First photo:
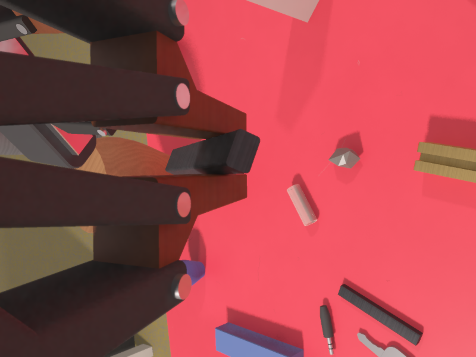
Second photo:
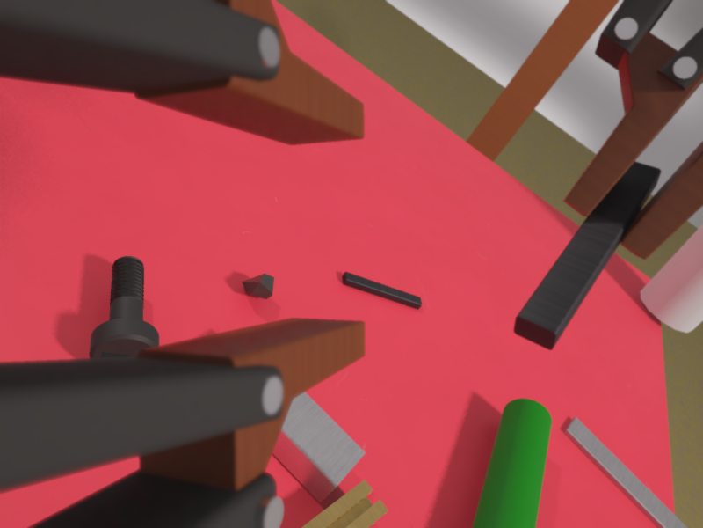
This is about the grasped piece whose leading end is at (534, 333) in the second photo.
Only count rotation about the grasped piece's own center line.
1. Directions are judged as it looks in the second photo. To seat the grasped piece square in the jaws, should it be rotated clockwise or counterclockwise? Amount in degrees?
clockwise, 21.7°
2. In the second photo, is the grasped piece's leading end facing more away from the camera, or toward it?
toward
